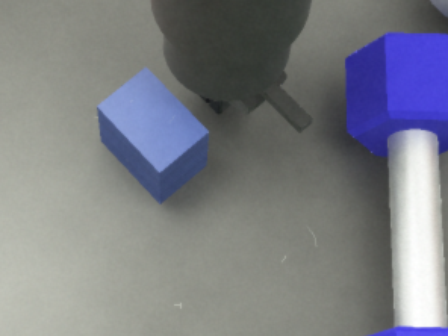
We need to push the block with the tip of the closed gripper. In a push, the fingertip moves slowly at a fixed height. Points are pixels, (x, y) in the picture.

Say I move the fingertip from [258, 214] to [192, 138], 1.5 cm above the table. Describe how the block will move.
It slides, and turns counterclockwise by about 30° (seen from above).
